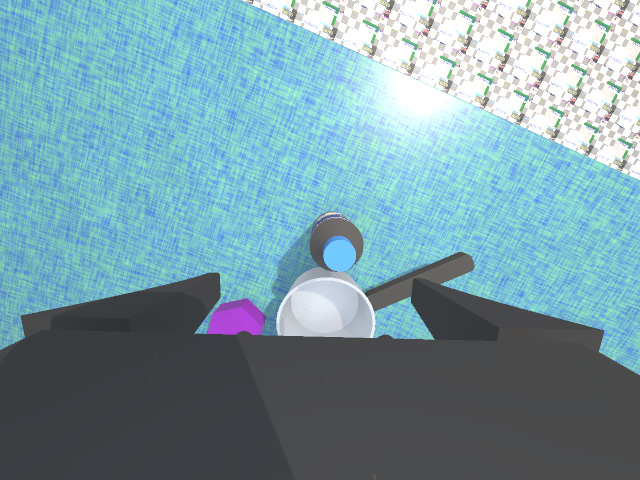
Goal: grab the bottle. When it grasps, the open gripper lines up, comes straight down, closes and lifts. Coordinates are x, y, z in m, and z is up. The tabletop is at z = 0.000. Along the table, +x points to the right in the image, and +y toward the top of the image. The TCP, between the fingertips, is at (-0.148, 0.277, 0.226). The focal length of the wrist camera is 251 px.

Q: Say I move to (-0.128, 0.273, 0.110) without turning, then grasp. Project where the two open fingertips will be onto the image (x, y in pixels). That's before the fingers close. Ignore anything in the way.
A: (287, 244) and (388, 247)

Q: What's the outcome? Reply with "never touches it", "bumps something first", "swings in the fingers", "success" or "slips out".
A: success
